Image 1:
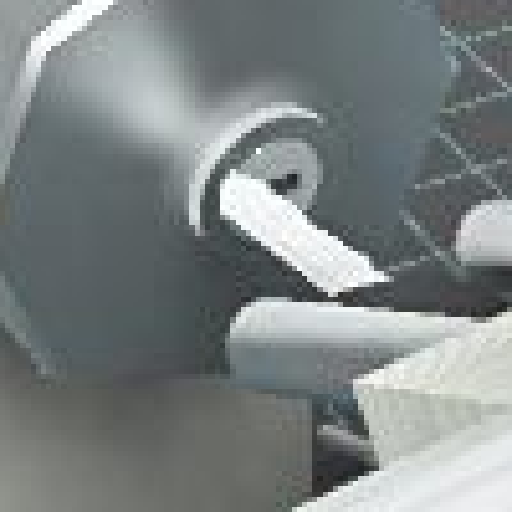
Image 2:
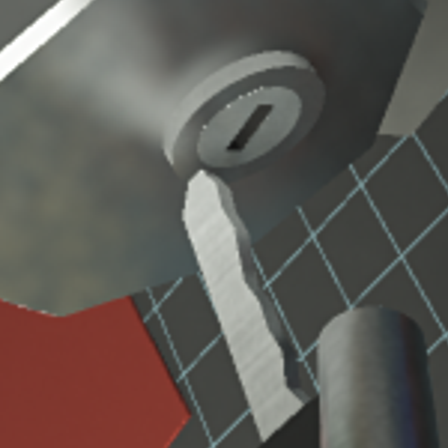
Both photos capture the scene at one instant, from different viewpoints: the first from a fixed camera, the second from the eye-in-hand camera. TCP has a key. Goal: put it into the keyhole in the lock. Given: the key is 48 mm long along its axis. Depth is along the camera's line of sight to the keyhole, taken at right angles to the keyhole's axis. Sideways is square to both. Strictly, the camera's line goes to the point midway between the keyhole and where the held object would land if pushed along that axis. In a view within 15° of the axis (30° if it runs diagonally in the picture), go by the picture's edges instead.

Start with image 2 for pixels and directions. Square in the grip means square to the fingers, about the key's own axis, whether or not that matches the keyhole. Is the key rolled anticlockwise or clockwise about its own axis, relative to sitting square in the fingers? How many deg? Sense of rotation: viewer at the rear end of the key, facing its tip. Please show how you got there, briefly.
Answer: Across its tip, its midline runs from (195, 184) to (207, 172)
Square in the fingers, that would run from (197, 184) to (206, 171)
So it's rolled about 12° clockwise
Answer: 12 deg clockwise

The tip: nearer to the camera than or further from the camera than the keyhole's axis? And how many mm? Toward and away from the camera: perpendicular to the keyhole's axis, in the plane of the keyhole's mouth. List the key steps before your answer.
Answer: Image 2: tip at (201, 178), keyhole at (249, 127)
Image 1: tip at (233, 185), keyhole at (271, 189)
Let g be the gap along the axis, d the offset away from image 2's camera, and s the offset to the right in image 2
s ≈ -7.3 mm
In image 2 it looks 1.9 mm out along the axis: 0.86 g + 0.52 d + 0.02 s = 1.9
In image 1 it looks 2.6 mm across the axis (down is positive): 0.97 d - 0.26 s = 2.6
Solving: g = 1.9 mm, d = 0.7 mm
Answer: 0.7 mm further

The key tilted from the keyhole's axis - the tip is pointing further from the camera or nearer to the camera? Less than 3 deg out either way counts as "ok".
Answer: further

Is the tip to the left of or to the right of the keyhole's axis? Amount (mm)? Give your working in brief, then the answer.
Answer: Tip at (201, 178), keyhole at (249, 127)
Gap along the axis ≈ 1.9 mm
Pushed straight in, it lands at (194, 165)
Its miss has a component of 66.7 px to the left
Scale that way ≈ 9.12 px/mm
Offset = 66.7 / 9.12 = 7.3 mm
Answer: 7.3 mm left

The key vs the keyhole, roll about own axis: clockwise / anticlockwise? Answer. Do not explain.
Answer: clockwise

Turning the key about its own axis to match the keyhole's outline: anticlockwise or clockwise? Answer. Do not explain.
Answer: anticlockwise
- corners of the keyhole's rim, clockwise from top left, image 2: (258, 104), (275, 105), (241, 150), (224, 150)
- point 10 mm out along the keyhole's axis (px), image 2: (292, 197)
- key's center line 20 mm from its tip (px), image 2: (261, 335)
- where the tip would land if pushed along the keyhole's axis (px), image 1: (224, 177)

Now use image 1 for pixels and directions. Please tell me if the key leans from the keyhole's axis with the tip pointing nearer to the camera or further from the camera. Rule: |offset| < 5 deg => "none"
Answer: further

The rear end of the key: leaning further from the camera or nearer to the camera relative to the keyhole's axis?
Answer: nearer
